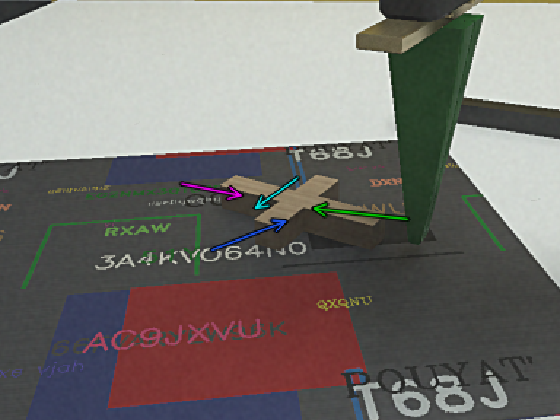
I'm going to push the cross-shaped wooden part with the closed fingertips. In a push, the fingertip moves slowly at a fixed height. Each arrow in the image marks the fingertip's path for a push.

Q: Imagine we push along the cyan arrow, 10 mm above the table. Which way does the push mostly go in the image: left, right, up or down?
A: left

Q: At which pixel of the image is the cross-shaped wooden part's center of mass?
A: [299, 210]

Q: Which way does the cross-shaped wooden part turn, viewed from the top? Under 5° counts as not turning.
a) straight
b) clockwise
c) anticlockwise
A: c
